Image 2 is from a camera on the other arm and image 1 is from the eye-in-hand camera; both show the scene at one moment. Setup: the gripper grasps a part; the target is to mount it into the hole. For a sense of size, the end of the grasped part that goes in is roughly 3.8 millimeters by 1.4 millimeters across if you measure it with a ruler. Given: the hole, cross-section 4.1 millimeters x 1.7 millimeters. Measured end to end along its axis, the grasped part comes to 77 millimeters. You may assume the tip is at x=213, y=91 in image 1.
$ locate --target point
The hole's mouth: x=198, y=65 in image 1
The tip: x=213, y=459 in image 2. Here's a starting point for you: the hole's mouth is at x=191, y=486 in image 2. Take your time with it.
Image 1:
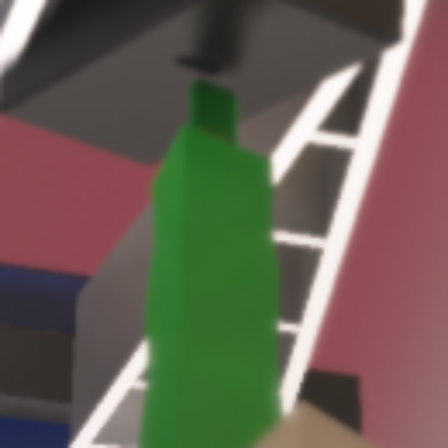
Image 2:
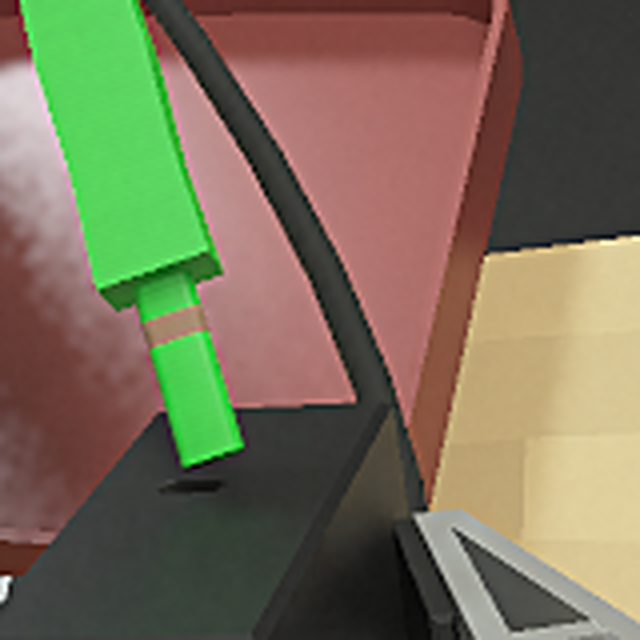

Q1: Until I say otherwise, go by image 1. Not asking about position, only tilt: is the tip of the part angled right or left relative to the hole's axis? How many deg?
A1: left, 1°
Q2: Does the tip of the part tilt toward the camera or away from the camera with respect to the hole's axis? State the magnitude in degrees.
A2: away, 34°
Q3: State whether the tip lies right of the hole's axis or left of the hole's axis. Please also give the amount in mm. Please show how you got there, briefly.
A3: Tip at x=213, y=91, hole at x=198, y=65
Gap along the axis ≈ 1.6 mm
Pushed straight in, it lands at x=214, y=72
Its miss has a component of 17.1 px right
Scale that way ≈ 13.08 px/mm
Offset = 17.1 / 13.08 = 1.3 mm
Final answer: right, 1.3 mm
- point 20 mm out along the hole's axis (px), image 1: x=182, y=318
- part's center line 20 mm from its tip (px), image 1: x=212, y=245
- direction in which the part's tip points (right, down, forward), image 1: [0.04, -0.42, 0.90]
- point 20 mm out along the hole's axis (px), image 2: x=138, y=152
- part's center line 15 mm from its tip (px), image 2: x=144, y=222
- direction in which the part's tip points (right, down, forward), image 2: [0.29, 0.83, -0.47]
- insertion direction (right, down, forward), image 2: [0.15, 0.99, 0.07]
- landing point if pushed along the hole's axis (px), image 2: x=217, y=485
